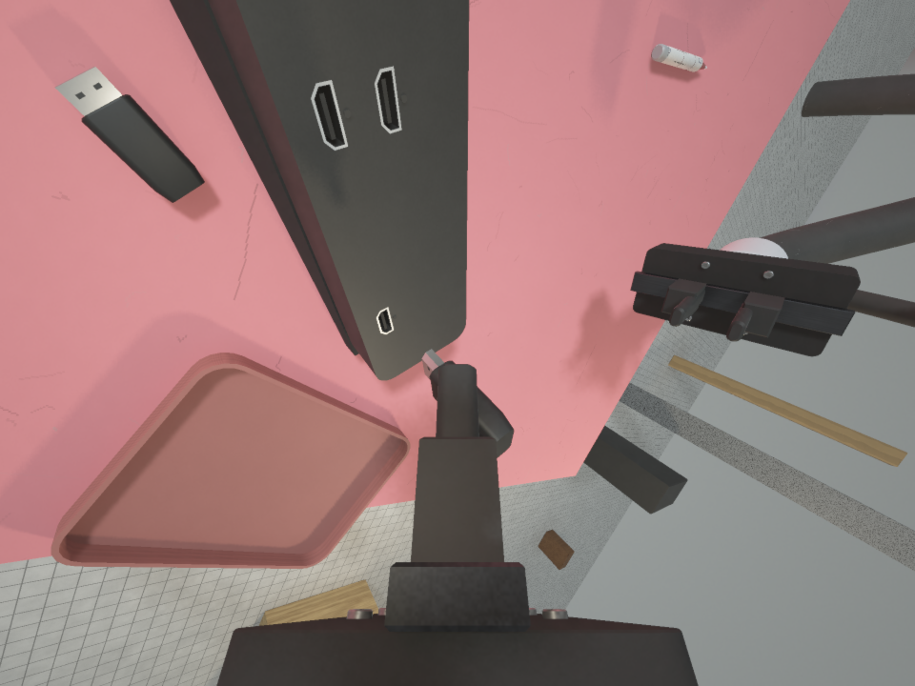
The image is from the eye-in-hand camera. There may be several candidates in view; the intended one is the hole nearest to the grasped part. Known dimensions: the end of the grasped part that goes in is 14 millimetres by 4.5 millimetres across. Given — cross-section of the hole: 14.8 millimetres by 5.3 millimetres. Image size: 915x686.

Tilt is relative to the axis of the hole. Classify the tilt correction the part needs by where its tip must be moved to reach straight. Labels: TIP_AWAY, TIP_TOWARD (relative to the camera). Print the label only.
TIP_TOWARD

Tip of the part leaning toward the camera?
No

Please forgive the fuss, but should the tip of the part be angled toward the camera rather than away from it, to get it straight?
Yes

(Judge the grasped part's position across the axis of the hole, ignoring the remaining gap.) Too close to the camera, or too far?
Too close.

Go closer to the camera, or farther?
Farther.

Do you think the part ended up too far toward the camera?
Yes
